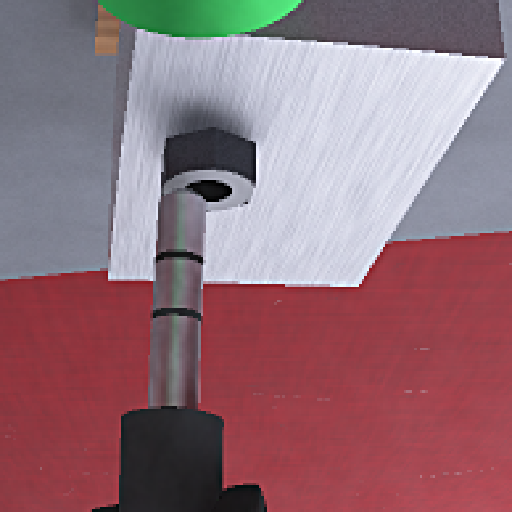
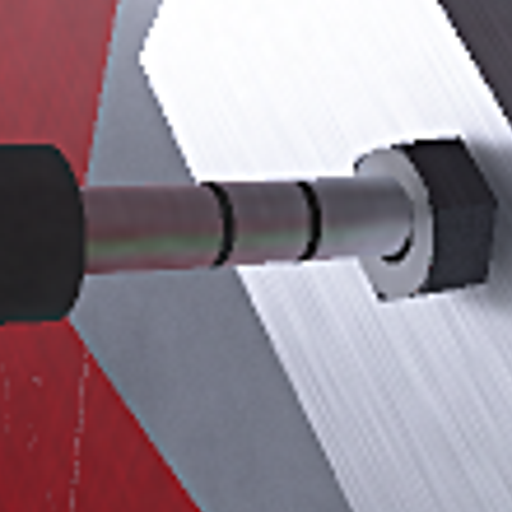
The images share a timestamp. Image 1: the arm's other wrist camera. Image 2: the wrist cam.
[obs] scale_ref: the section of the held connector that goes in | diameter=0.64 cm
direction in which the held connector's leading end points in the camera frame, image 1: [-0.05, -0.94, 0.35]
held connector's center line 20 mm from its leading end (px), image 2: (171, 227)
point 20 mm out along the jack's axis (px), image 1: (209, 333)
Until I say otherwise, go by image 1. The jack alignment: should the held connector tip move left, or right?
right
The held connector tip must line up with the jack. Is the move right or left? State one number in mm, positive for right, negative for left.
3
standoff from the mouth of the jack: 2 mm
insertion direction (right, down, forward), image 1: [-0.11, -0.93, 0.35]
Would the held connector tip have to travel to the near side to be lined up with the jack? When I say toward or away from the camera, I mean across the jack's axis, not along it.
no
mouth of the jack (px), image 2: (390, 223)
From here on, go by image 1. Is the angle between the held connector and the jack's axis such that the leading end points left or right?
right
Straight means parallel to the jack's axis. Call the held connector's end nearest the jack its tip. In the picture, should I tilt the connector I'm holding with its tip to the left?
Yes
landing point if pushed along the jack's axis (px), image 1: (183, 184)
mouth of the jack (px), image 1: (207, 191)
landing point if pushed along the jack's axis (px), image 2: (414, 212)
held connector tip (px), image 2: (397, 214)
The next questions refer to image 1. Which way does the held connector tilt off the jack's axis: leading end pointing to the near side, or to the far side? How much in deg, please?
1 deg to the near side
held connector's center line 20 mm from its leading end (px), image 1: (175, 342)
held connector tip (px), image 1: (183, 195)
